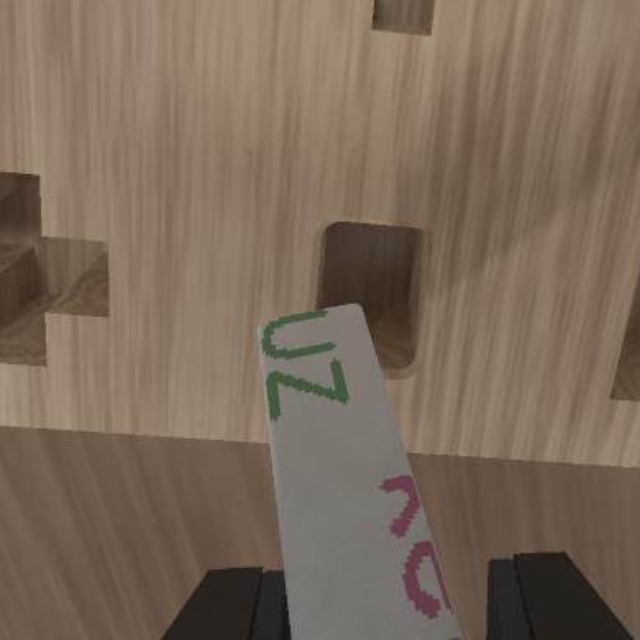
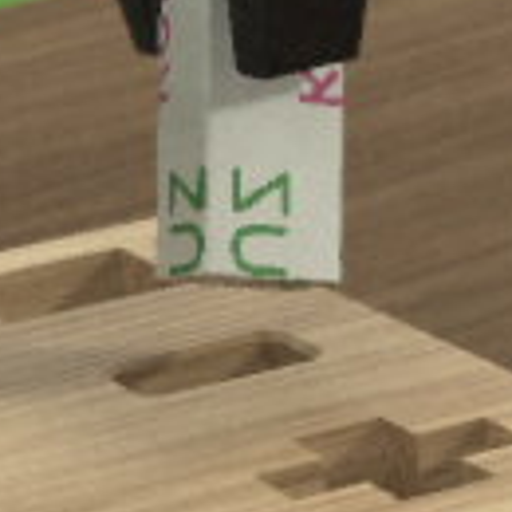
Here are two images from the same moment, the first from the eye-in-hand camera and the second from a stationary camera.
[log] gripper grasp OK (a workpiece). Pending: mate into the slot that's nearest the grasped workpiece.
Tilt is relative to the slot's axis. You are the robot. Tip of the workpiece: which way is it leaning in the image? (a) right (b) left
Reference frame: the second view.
b
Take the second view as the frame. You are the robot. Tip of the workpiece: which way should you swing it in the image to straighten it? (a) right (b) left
a
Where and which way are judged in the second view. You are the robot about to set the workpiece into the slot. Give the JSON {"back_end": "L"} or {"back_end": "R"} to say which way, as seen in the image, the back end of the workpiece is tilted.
{"back_end": "R"}
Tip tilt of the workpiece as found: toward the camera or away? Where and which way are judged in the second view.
As found, the tip is tilted 20° toward the camera.
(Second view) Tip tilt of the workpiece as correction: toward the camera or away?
As correction, the tip should be tilted 20° away from the camera.
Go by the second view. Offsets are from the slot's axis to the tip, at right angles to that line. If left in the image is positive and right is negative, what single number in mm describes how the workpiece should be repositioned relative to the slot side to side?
+4.7 mm
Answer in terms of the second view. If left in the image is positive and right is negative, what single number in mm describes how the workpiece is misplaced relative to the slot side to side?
-4.7 mm
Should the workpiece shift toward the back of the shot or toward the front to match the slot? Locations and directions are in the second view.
Toward the back
